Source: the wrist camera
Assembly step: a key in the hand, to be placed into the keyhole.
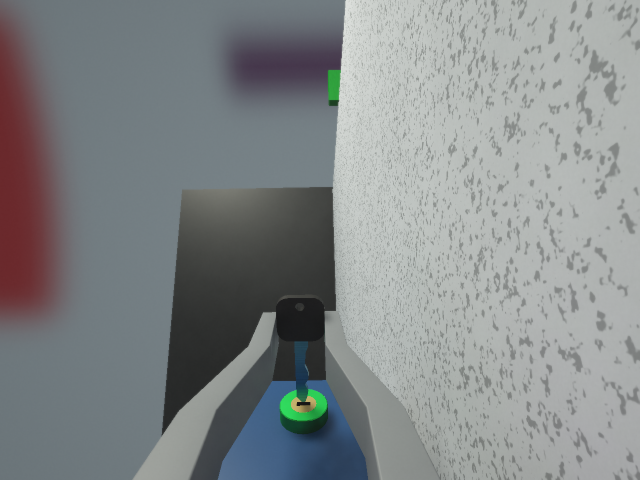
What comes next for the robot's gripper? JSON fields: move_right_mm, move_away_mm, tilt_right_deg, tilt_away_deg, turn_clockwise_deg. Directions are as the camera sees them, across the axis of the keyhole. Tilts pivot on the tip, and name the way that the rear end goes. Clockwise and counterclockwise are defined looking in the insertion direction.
{"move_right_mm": 0.0, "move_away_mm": 0.0, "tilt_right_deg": 0, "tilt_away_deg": 0, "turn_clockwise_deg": 0}
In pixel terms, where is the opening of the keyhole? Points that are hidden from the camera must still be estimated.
(303, 403)
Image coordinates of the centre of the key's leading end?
(303, 400)
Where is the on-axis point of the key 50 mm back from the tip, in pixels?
(300, 307)
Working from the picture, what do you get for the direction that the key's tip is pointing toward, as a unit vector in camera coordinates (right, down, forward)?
[0.02, 0.96, 0.28]
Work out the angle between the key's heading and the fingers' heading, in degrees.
90 degrees
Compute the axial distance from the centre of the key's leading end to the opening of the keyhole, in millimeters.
2.1 mm
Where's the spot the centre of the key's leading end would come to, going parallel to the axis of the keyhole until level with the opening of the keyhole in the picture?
(303, 403)
